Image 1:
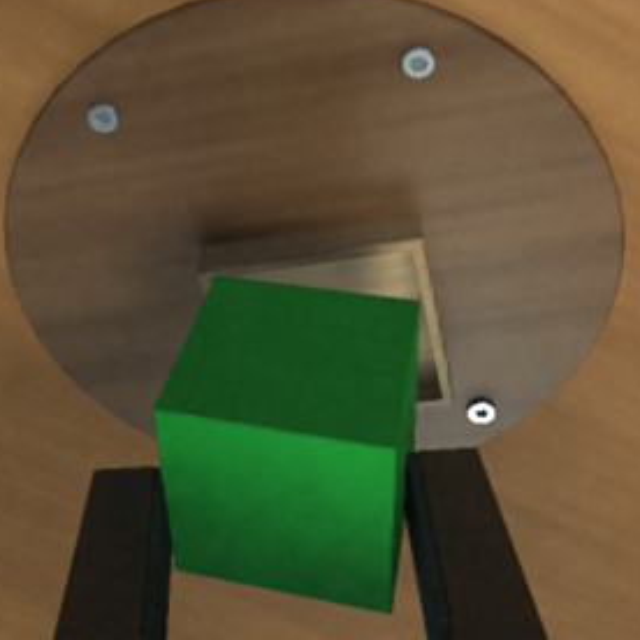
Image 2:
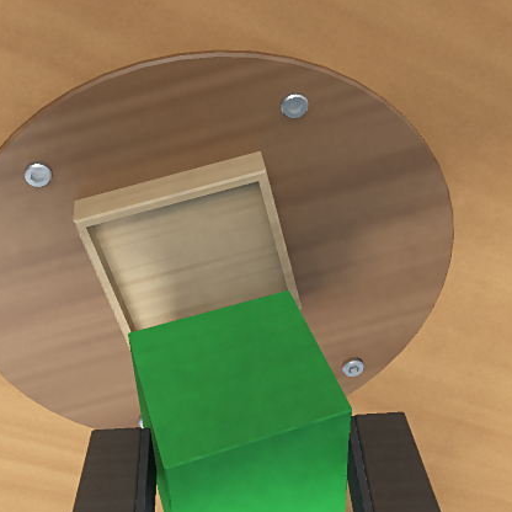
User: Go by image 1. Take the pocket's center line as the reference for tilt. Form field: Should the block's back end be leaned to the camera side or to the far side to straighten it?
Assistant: The back end should be leaned 2° to the far side.
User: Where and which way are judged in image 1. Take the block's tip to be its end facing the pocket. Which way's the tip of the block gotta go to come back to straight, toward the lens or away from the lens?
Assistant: Toward
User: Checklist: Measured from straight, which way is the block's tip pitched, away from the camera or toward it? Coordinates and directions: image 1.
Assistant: The tip is pitched 2° away from the camera.
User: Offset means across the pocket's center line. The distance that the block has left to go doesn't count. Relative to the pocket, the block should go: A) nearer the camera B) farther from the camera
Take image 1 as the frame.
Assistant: B
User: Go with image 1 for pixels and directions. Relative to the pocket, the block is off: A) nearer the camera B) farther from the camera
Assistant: A
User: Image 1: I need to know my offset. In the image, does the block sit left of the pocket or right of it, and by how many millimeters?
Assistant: Left of it, 1.8 mm
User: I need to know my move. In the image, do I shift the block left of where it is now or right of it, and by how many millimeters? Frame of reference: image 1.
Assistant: Right of it, 1.8 mm
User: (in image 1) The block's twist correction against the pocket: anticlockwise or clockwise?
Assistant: The twist correction is anticlockwise.
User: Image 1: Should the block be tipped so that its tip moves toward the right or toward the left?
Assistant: Its tip should move toward the left.
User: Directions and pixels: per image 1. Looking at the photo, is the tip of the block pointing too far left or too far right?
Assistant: It's pointing too far right.
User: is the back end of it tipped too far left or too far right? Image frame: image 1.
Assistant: left
